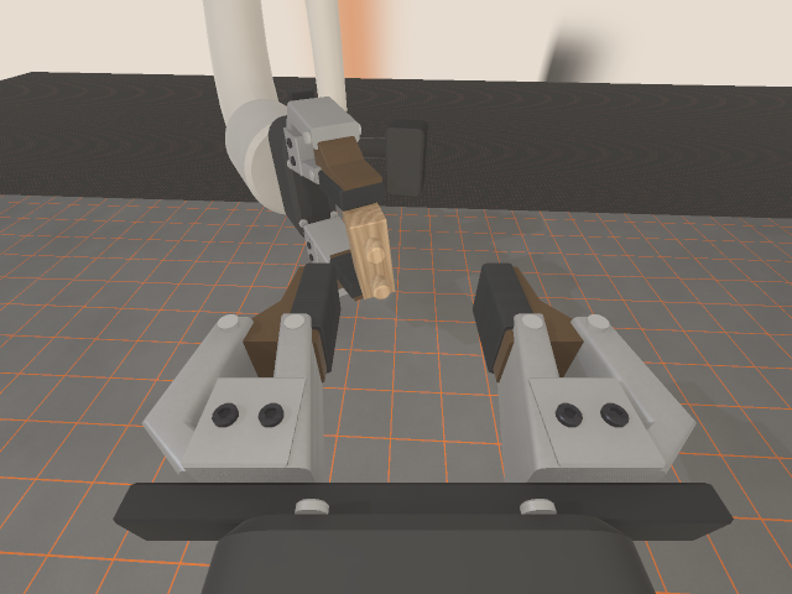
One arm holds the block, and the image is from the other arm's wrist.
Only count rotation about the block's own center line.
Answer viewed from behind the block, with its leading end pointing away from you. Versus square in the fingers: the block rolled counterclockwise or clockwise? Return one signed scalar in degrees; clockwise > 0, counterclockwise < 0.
6
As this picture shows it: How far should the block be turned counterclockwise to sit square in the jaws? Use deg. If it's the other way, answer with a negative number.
-6
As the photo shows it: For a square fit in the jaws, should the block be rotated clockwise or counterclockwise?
Clockwise
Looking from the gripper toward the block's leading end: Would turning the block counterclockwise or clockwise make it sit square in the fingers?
Counterclockwise
